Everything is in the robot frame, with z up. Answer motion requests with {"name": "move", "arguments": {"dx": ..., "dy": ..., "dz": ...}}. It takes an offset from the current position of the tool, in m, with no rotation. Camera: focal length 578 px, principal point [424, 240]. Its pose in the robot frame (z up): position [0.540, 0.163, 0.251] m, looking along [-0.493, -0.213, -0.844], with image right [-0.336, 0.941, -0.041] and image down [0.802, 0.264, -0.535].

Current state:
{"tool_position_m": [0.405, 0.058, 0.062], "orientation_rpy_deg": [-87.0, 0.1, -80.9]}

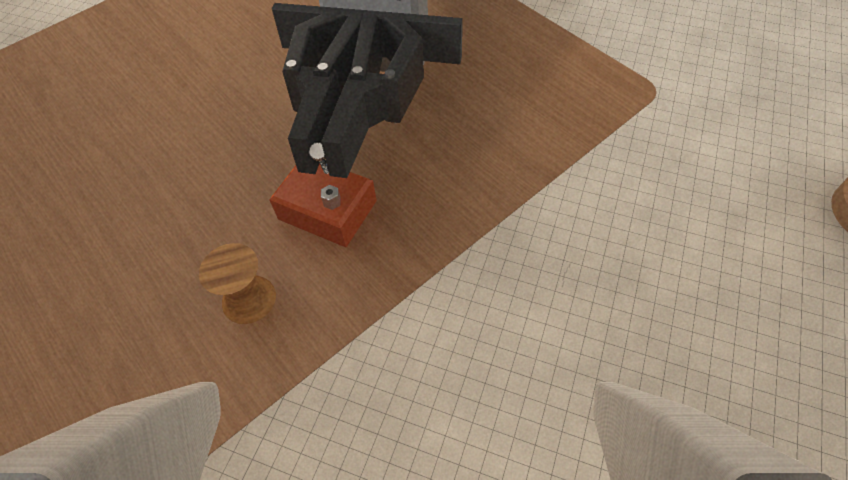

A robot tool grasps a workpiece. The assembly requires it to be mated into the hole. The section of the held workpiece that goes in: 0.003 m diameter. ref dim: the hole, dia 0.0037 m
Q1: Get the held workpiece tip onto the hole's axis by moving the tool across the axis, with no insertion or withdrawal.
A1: {"name": "move", "arguments": {"dx": 0.003, "dy": 0.000, "dz": 0.000}}
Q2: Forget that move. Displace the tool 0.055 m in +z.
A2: {"name": "move", "arguments": {"dx": 0.000, "dy": 0.000, "dz": 0.055}}
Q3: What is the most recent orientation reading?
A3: [-87.0, 0.1, -80.9]
